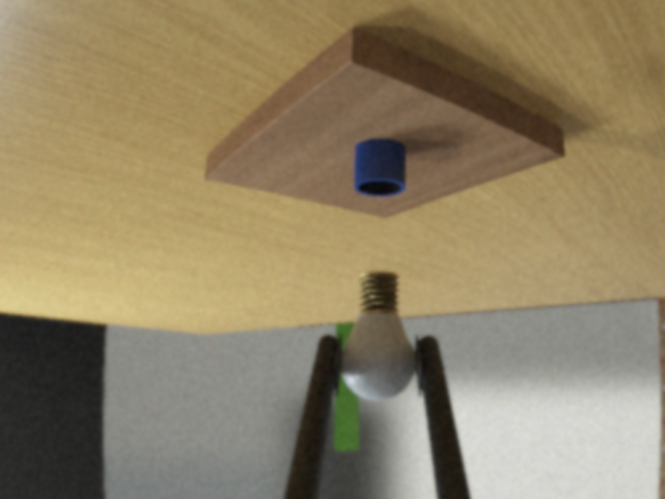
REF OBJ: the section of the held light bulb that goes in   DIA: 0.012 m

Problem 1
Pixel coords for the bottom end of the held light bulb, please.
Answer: (379, 274)
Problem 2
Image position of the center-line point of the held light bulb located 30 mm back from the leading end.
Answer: (378, 378)
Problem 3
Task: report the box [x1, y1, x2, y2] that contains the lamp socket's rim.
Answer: [358, 180, 401, 195]
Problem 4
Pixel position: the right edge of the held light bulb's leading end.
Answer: (399, 275)
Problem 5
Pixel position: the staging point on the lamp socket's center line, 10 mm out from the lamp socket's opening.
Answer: (379, 219)
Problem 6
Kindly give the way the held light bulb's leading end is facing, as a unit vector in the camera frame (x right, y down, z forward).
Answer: [0.01, -1.00, 0.09]
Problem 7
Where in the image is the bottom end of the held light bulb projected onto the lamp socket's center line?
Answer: (378, 274)
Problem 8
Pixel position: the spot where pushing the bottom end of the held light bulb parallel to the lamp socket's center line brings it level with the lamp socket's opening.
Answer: (380, 188)
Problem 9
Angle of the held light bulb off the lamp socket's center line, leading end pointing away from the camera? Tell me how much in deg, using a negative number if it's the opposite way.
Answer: 0
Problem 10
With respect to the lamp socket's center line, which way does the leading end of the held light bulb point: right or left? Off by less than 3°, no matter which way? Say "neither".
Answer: neither
